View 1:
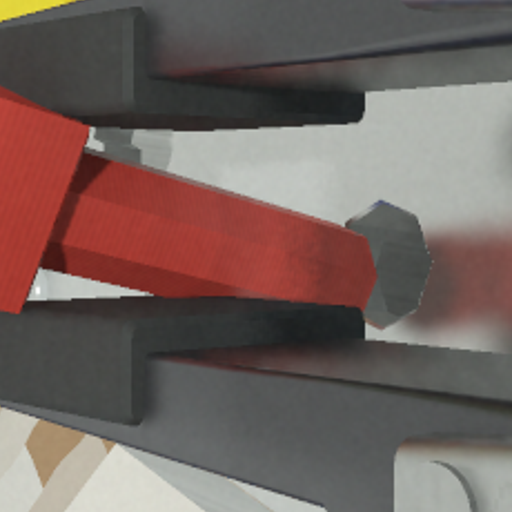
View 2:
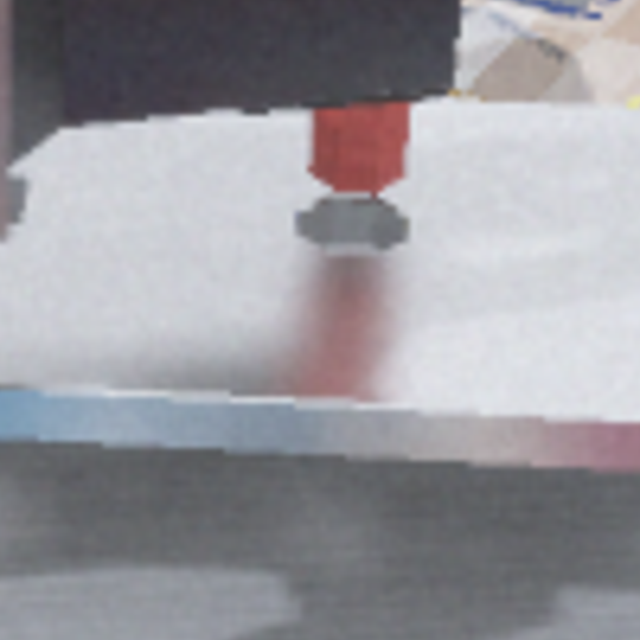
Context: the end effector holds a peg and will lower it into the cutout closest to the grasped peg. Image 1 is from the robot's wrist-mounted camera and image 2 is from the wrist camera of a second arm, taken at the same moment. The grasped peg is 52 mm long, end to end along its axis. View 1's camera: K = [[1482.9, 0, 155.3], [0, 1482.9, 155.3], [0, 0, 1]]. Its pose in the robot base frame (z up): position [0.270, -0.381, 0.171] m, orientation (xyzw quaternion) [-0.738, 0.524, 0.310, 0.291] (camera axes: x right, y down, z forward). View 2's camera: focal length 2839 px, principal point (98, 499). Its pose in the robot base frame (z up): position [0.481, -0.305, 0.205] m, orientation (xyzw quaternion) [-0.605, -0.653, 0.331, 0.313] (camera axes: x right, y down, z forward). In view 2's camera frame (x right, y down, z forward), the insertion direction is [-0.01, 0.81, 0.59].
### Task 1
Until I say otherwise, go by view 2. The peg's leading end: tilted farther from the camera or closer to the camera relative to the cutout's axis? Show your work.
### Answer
If it were straight, the peg would be seen about 61° from end-on
It's seen about 54° from end-on
Its back end leans 61 - 54 = 7° closer to the camera, so its leading end points farther from the camera
So: farther
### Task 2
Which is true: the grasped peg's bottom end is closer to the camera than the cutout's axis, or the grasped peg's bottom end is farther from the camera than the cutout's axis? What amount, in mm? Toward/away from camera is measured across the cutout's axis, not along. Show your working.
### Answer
View 2: leading end at (356, 163), cutout at (353, 223)
View 1: leading end at (333, 278), cutout at (380, 264)
Let g be the gap along the axis, d the offset away from view 2's camera, and s the offset to the right in view 2
s ≈ 0.0 mm
In view 2 it looks 5.6 mm out along the axis: 0.87 g + 0.5 d = 5.6
In view 1 it looks 1.6 mm across the axis (down is positive): 0.95 d - 0.31 s = 1.6
Solving: g = 5.5 mm, d = 1.7 mm
So: farther, 1.7 mm
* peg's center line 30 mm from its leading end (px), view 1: (73, 209)
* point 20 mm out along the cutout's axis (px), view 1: (216, 250)
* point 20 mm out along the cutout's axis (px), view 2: (366, 32)
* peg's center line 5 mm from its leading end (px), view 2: (360, 120)
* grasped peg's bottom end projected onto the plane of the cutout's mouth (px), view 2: (353, 215)
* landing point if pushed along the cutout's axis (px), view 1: (375, 281)
